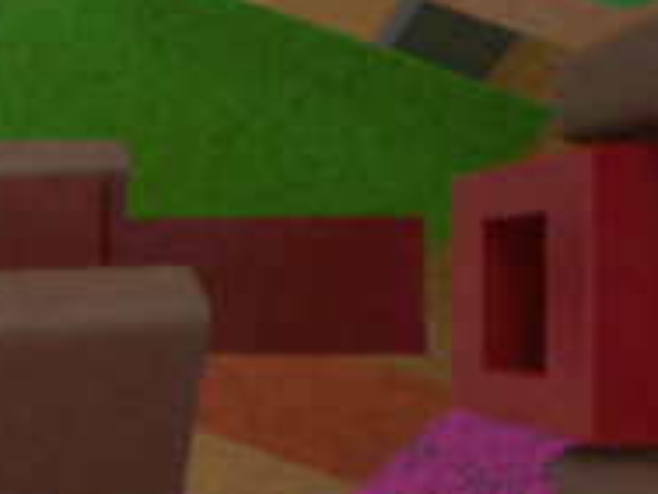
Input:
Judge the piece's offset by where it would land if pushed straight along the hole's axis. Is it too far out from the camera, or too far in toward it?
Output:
Too far out from the camera, 2 mm.
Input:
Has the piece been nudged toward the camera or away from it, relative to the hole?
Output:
Away from it
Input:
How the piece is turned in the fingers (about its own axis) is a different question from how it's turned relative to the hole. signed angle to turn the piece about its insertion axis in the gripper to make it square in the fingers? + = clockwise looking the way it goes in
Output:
+31°
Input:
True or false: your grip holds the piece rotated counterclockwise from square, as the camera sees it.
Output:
True
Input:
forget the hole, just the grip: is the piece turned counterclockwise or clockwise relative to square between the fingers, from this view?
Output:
counterclockwise
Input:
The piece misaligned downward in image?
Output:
No
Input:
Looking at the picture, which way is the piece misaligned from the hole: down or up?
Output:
Up
